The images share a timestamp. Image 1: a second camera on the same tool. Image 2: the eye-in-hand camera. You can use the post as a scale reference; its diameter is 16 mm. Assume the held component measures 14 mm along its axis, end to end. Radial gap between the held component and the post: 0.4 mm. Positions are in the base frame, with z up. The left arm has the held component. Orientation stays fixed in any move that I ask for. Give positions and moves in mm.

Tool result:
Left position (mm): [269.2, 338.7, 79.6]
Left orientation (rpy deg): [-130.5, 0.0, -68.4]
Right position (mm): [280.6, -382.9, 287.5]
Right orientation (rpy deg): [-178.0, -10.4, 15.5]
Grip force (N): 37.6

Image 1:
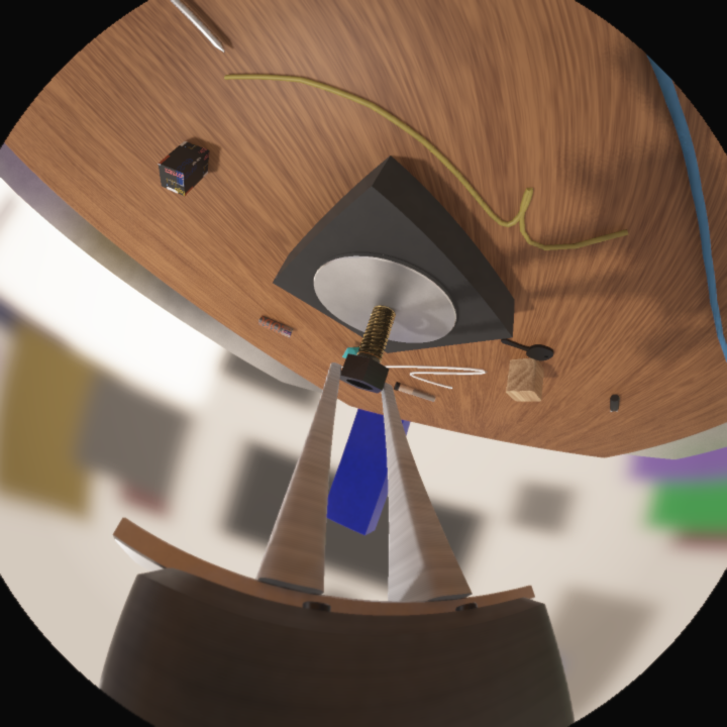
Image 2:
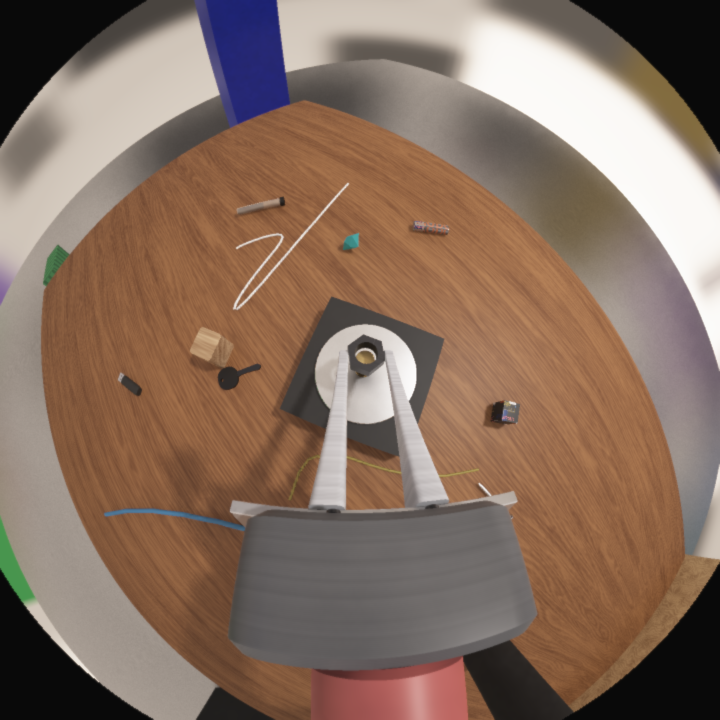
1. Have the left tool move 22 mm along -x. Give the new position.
[247.2, 338.7, 79.6]
